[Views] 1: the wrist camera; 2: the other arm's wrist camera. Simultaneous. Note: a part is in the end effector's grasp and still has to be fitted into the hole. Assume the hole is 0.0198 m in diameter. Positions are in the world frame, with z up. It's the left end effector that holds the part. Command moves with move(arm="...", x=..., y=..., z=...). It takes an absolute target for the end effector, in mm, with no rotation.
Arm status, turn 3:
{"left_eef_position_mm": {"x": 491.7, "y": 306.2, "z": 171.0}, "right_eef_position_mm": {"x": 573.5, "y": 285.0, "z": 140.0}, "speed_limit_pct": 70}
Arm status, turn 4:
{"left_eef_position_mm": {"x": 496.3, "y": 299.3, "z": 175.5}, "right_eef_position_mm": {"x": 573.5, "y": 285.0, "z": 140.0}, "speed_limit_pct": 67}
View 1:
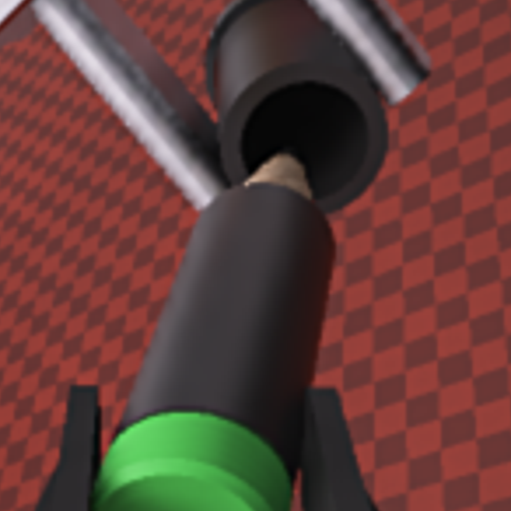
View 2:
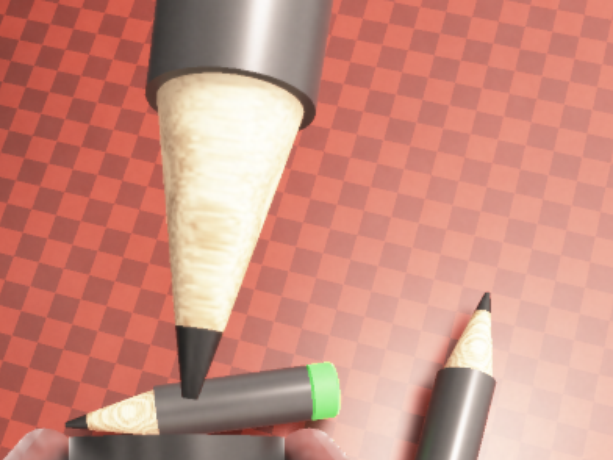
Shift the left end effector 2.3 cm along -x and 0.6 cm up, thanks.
move(arm="left", x=473.3, y=299.3, z=181.5)
